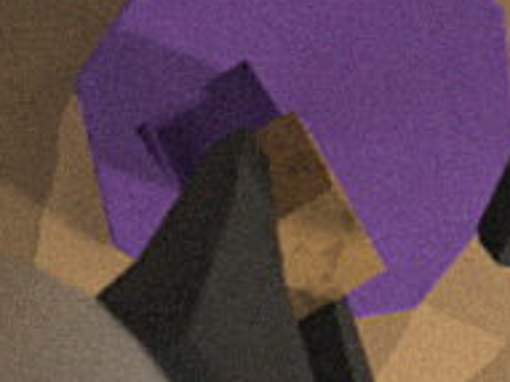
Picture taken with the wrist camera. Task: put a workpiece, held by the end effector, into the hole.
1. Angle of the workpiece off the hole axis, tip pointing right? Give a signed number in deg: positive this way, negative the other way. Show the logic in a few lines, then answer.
Tip at [267, 170]
30 mm back along its center line: [288, 231]
If it were straight, that would be at [266, 231]
The difference has a component of 22.6 px right
At about 6.85 px/mm, that's 22.6 / 6.85 = 3.3 mm
Its rear end leans asin(3.3 / 30) = 6° that way, so its tip points left
So: -6

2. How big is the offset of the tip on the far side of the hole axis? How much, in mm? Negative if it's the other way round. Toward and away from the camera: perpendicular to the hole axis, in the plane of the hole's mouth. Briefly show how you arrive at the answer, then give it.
Tip at [267, 170], hole at [218, 138]
Gap along the axis ≈ 8.1 mm
Pushed straight in, it lands at [268, 157]
Its miss has a component of 13.6 px away from the camera
Scale that way ≈ 5.34 px/mm
Offset = 13.6 / 5.34 = 2.5 mm
So: 2.5

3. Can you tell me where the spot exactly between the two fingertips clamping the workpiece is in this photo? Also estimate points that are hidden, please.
[276, 204]

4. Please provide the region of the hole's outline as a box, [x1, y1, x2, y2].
[133, 58, 303, 214]

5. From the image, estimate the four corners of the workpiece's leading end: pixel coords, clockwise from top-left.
[199, 166], [294, 108], [335, 175], [242, 231]

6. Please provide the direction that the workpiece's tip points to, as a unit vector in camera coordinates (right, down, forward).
[-0.11, -0.32, 0.94]

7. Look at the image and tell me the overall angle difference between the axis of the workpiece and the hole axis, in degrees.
6°
